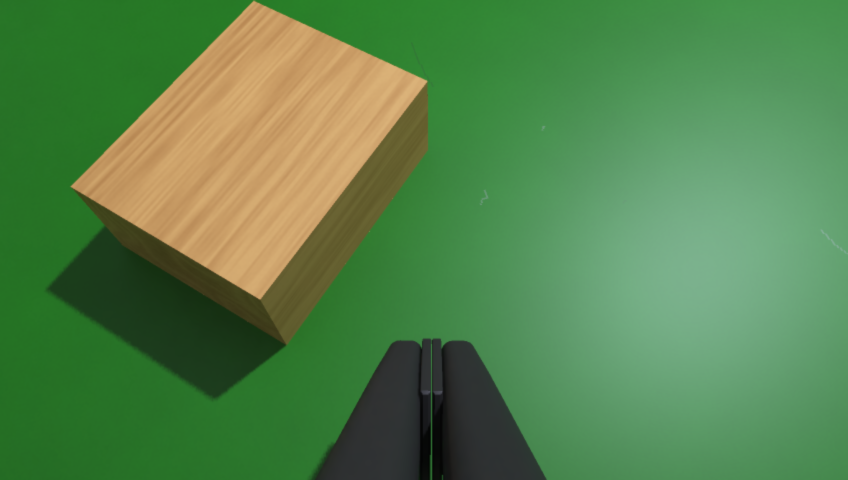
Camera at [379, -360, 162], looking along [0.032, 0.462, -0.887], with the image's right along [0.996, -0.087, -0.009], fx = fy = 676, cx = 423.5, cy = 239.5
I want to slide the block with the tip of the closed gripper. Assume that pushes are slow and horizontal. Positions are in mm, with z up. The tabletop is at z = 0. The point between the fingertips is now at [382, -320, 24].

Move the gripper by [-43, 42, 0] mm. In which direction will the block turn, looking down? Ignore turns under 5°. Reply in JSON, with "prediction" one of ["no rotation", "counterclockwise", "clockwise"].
{"prediction": "clockwise"}

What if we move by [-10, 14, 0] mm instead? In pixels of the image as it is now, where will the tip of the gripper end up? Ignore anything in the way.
[379, 319]

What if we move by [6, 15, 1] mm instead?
[454, 304]

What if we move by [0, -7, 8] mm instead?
[435, 402]
